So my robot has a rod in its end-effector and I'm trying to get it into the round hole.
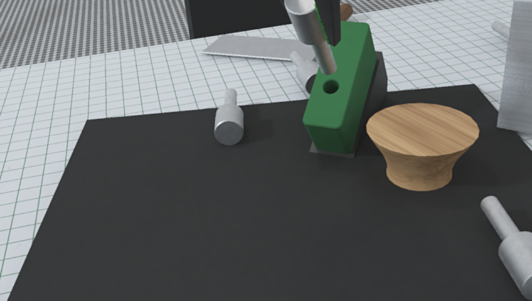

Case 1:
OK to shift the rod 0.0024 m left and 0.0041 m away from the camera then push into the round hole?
Yes. It's already straight, so go ahead.
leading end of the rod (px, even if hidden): (329, 69)
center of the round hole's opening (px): (330, 86)
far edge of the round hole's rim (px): (328, 80)
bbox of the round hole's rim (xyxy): [323, 79, 338, 93]
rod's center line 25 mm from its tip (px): (319, 42)
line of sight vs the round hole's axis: 34°
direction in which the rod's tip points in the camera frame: [0.29, 0.44, 0.85]
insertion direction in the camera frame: [0.29, 0.44, 0.85]
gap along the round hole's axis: 0.0224 m
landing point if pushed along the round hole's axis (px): (336, 90)
